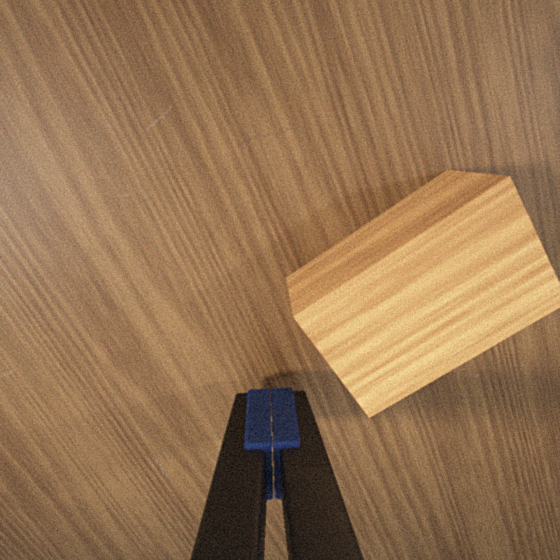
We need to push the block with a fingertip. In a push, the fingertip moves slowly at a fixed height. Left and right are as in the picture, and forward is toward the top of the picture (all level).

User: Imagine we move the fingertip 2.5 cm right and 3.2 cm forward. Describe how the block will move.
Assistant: It slides along with almost no turn.

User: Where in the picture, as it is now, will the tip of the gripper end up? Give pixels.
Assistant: (354, 319)
